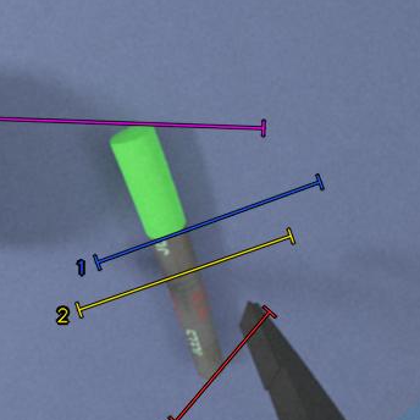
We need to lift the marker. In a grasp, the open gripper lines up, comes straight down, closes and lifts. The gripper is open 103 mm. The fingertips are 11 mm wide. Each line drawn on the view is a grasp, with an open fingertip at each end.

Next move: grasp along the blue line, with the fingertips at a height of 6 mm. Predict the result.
It's held firmly, and lifts cleanly.
